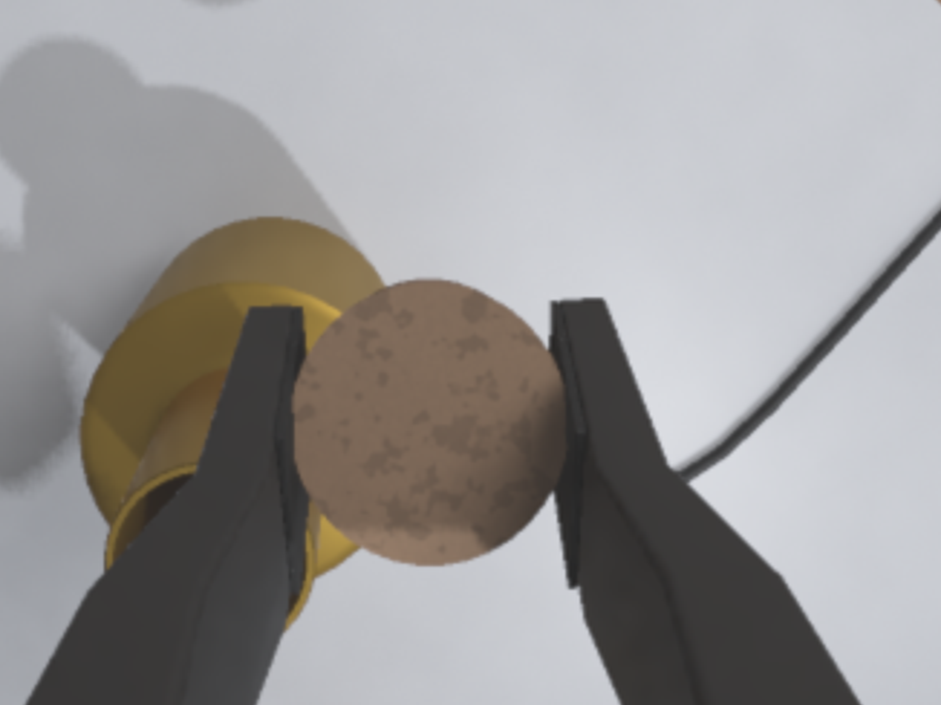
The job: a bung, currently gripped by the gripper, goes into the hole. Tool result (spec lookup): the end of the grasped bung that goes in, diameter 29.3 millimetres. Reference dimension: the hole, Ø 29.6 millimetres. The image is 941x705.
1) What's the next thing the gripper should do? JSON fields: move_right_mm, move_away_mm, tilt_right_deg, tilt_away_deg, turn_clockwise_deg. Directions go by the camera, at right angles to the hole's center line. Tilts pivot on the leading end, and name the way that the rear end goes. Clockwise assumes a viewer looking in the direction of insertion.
{"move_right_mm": -29.2, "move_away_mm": 34.7, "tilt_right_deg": 4, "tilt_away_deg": 11, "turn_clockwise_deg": 0}

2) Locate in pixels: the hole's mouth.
[210, 563]

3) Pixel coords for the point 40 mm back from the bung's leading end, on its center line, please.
[429, 420]

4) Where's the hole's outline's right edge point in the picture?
[306, 572]

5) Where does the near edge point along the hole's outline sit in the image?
[219, 471]

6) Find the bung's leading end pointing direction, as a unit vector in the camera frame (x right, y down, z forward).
[0.01, 0.08, 1.00]

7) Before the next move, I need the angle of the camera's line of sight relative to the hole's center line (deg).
29°

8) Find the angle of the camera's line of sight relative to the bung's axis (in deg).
8°

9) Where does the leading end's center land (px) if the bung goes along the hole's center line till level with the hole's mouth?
[427, 363]
